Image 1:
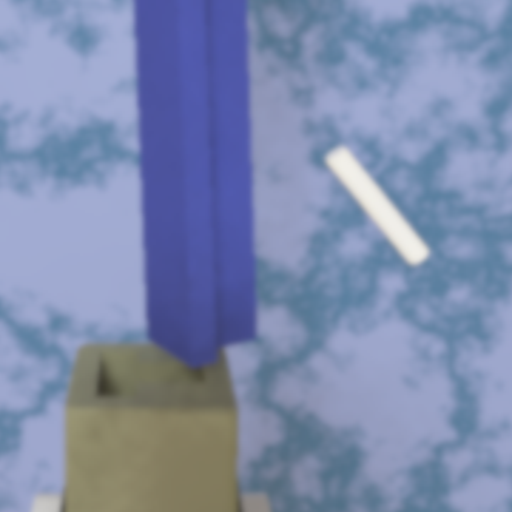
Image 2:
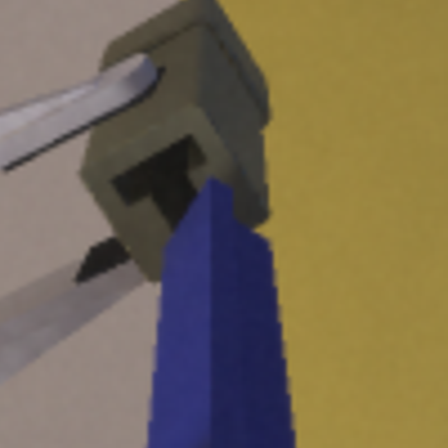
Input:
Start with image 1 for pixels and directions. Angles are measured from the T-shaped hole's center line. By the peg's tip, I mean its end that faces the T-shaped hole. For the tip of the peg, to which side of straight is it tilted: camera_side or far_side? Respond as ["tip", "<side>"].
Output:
["tip", "camera_side"]
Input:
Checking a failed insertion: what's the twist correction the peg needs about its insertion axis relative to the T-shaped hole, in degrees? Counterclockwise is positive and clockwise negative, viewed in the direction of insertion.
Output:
-27°
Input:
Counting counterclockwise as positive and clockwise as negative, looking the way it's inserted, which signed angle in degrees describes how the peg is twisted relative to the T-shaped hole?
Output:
27°
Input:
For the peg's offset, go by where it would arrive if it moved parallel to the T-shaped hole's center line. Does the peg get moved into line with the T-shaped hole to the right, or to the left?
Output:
left
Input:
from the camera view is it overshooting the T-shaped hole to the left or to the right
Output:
to the right
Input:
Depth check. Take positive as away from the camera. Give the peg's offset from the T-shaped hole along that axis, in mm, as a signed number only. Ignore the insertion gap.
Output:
+3.6
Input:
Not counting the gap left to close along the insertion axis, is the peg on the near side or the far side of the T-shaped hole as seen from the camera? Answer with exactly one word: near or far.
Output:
far
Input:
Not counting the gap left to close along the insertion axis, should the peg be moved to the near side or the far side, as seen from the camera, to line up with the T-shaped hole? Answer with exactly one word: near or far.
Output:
near
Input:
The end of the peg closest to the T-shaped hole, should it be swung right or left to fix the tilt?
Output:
It should be swung left.
